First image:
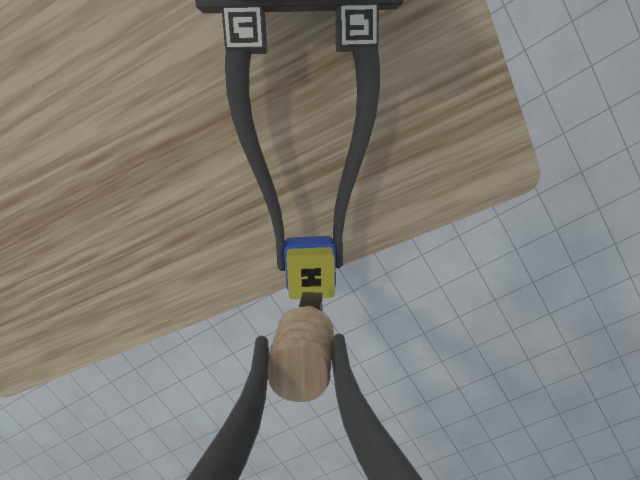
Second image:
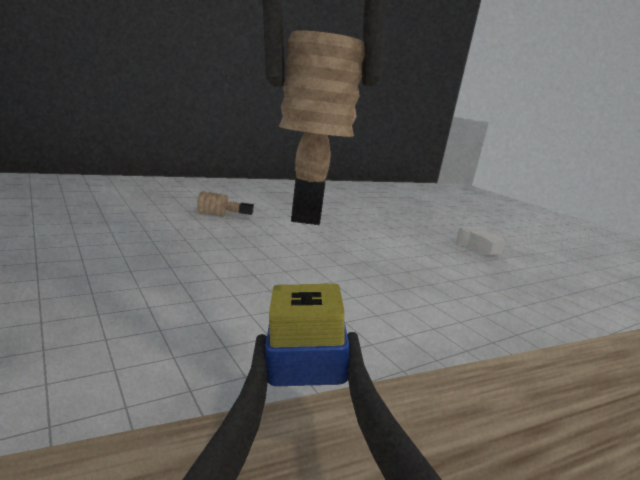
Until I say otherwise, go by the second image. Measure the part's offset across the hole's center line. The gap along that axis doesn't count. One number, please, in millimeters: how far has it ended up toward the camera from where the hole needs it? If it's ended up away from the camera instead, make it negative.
+1.5 mm
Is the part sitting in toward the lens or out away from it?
in
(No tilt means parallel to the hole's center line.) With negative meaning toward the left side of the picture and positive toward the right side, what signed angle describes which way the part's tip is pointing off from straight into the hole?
-8°
